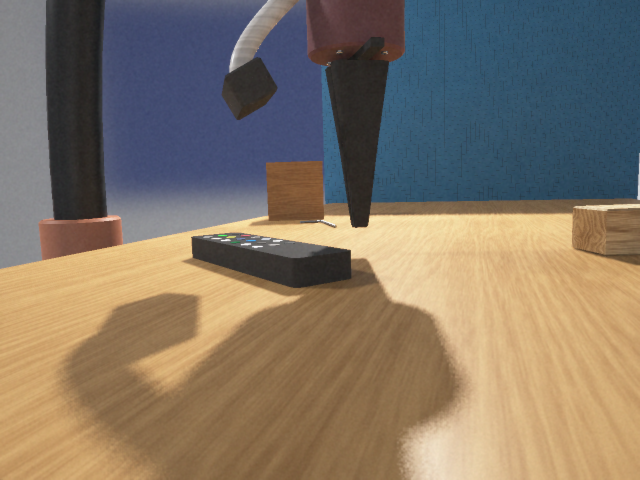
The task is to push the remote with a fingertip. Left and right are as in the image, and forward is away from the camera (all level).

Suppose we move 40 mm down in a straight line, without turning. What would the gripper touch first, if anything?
The table
